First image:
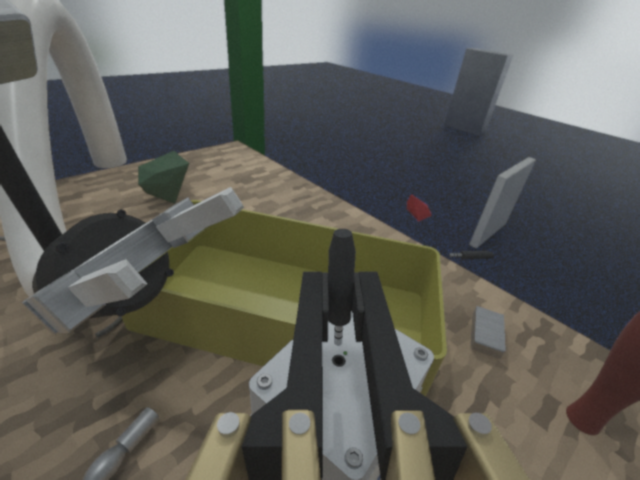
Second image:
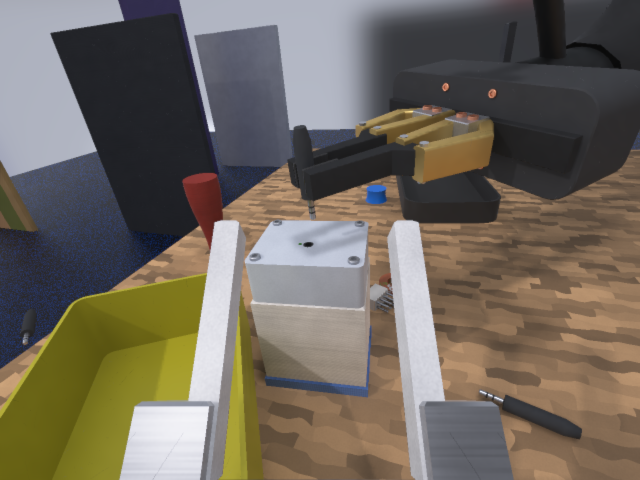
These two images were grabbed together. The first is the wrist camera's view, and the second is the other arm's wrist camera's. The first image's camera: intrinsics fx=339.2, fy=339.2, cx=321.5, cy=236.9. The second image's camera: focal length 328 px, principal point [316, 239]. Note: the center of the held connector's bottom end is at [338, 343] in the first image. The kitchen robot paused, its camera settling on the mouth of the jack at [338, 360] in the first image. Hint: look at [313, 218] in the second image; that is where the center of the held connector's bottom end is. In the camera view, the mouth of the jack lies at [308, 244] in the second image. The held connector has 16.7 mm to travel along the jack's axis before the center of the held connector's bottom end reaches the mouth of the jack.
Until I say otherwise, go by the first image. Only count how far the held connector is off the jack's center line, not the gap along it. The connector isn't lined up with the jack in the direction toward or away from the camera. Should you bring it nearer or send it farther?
Farther
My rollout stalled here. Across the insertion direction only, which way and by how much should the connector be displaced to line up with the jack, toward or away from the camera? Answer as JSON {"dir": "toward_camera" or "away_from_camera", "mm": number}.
{"dir": "away_from_camera", "mm": 4}
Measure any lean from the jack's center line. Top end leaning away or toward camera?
away
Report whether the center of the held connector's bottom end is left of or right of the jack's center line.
Left
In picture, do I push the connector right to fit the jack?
Yes
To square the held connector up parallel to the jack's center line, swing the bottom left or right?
Left
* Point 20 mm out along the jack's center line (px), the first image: [344, 331]
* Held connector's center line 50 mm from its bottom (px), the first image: [342, 236]
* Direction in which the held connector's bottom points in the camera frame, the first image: [-0.01, 0.86, 0.51]
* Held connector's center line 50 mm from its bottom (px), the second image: [300, 129]
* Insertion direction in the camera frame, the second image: [0.08, 0.87, 0.48]
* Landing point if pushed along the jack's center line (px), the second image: [315, 244]
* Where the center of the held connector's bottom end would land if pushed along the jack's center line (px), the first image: [333, 367]
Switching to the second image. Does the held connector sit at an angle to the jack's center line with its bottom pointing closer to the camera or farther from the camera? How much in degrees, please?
Farther, 6°
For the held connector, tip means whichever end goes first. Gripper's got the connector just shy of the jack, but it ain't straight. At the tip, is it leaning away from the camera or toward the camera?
Away
